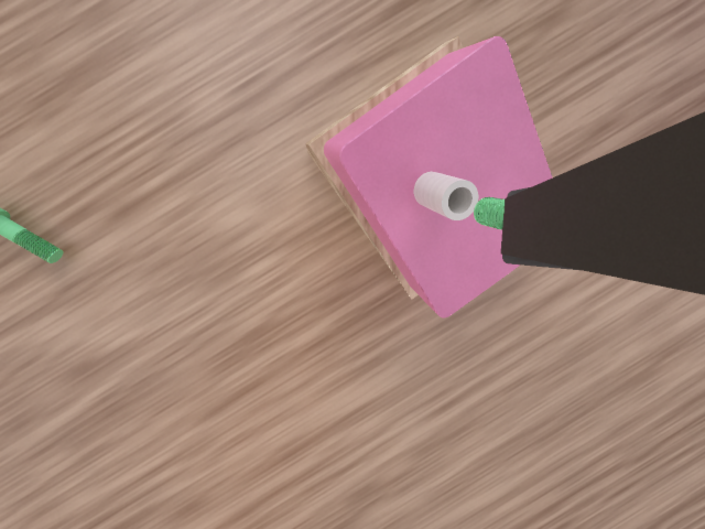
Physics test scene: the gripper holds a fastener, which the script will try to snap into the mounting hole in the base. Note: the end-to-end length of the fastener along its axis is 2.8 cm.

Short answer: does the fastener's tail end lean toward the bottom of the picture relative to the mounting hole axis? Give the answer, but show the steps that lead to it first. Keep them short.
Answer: Leading end at (485, 210)
10 mm back along its center line: (518, 217)
If it were straight, that would be at (516, 222)
The difference has a component of 5.2 px toward the top of the picture
At about 5.64 px/mm, that's 5.2 / 5.64 = 0.9 mm
Its tail end leans asin(0.9 / 10) = 5° that way, so its leading end points toward the bottom of the picture
=> no
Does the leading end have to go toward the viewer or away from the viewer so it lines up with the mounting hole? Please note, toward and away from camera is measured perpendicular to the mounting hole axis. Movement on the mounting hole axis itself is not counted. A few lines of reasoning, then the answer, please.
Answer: Leading end at (485, 210), mounting hole at (460, 200)
Gap along the axis ≈ 11.7 mm
Pushed straight in, it lands at (456, 200)
Its miss has a component of 3.4 px toward the viewer
Scale that way ≈ 3.57 px/mm
Offset = 3.4 / 3.57 = 1.0 mm
=> away
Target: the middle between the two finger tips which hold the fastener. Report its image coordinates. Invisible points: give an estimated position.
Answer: (566, 232)
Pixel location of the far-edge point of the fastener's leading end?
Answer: (496, 214)
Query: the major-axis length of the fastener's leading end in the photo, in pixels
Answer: 28 px
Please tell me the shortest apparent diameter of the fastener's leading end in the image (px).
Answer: 23 px
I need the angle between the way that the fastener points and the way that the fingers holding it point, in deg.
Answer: 12°
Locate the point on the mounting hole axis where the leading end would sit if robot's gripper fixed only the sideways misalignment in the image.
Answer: (489, 211)
